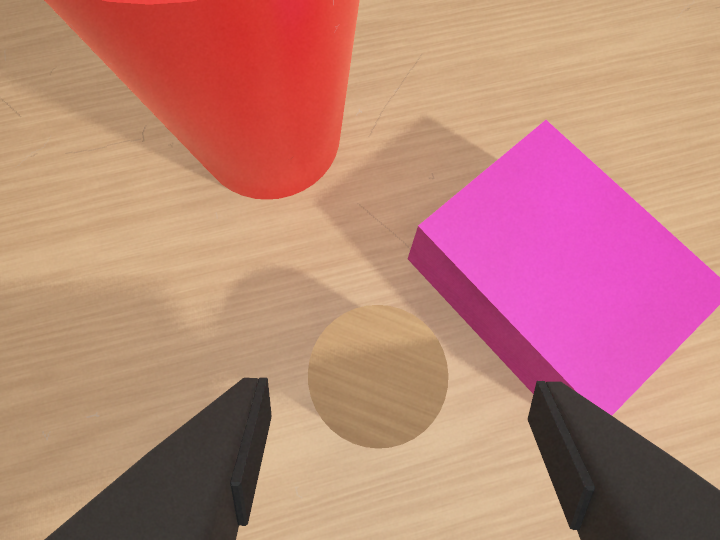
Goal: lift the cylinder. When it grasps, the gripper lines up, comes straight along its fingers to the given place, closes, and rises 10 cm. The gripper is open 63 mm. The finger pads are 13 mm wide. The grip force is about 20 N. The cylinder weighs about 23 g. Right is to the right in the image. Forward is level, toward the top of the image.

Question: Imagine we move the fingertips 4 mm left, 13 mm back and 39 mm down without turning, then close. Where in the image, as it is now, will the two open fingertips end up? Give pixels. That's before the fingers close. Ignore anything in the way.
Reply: [277, 444] and [480, 446]

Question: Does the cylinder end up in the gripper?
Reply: No

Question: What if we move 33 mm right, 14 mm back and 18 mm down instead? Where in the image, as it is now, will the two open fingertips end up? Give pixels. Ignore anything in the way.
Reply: [400, 451] and [635, 453]

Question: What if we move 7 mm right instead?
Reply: [301, 396] and [562, 399]
